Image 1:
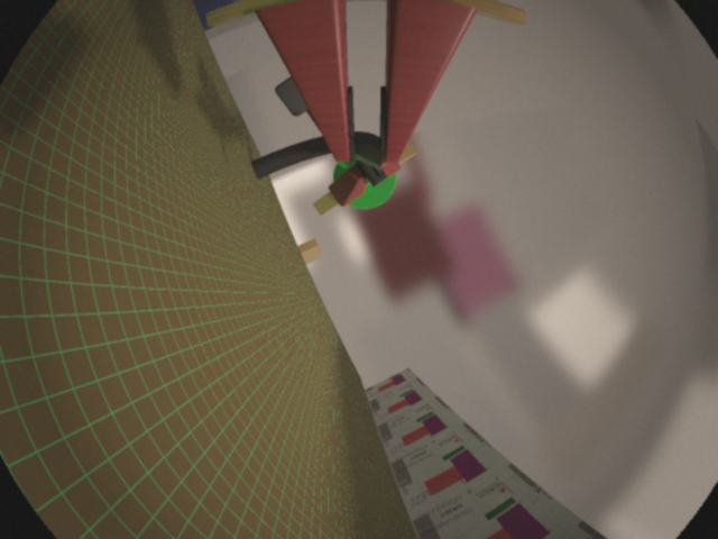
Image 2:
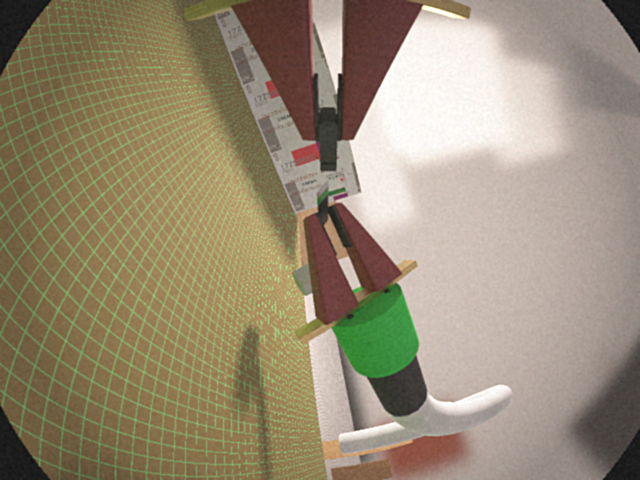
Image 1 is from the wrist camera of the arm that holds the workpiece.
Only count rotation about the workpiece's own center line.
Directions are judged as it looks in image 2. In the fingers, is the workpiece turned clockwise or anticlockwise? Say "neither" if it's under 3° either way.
Anticlockwise
